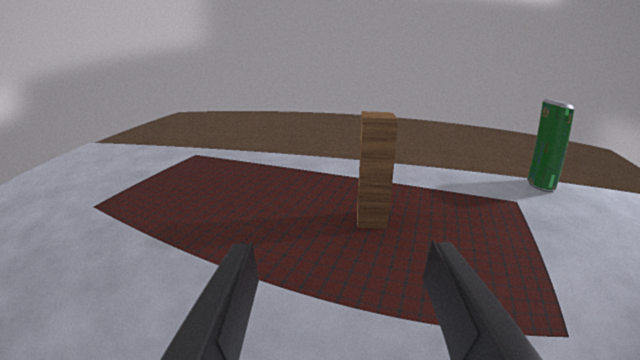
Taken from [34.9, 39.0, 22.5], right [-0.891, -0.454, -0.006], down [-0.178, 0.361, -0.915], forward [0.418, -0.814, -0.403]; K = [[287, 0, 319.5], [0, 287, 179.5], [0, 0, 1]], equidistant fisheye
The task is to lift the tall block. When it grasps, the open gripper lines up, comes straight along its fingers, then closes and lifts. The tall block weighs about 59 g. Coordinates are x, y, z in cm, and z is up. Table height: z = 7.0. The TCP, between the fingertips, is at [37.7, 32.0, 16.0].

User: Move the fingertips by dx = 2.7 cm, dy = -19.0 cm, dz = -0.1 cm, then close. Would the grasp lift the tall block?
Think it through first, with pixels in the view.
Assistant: Open fingertips: [363, 132] and [424, 133]
Their height above the table: 9.0 cm
Way in: a finger hits the tall block at [367, 128].
Answer: No.

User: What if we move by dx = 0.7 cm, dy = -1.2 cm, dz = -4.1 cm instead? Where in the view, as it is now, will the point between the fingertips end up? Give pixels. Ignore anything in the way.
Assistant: [335, 310]
